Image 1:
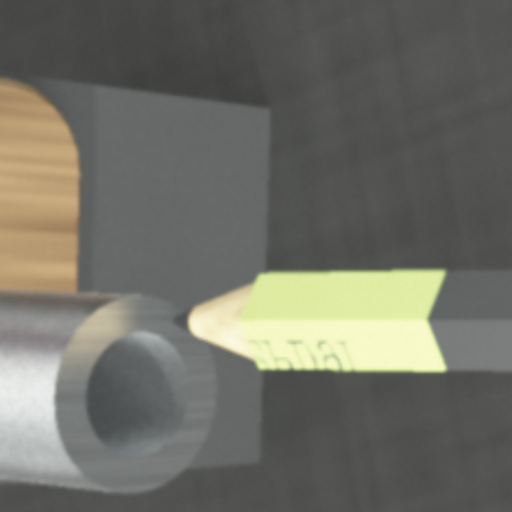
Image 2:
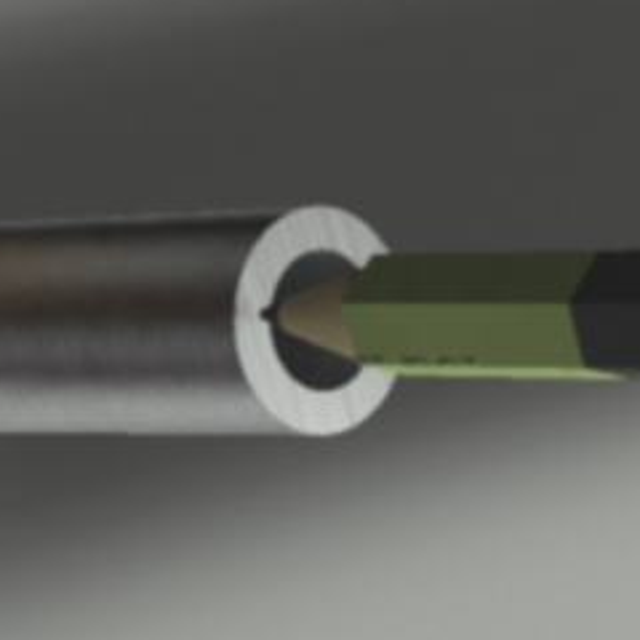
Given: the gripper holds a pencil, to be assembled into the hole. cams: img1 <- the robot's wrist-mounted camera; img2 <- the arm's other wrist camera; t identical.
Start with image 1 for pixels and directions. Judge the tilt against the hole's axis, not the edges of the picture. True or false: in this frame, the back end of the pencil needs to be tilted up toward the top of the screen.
False

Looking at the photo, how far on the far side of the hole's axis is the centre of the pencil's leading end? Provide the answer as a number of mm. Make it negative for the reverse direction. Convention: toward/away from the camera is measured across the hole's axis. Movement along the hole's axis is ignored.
2.3

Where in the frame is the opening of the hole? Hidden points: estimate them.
(139, 394)

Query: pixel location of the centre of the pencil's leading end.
(176, 321)

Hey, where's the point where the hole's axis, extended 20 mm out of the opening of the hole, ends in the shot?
(319, 409)

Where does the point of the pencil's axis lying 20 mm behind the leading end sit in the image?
(356, 320)

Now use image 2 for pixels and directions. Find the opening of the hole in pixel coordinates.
(324, 320)

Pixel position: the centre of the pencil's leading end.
(263, 314)

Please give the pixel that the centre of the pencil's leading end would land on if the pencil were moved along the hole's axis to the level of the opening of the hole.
(251, 314)

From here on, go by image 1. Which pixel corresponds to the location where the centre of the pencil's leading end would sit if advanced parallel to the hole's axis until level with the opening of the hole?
(168, 320)
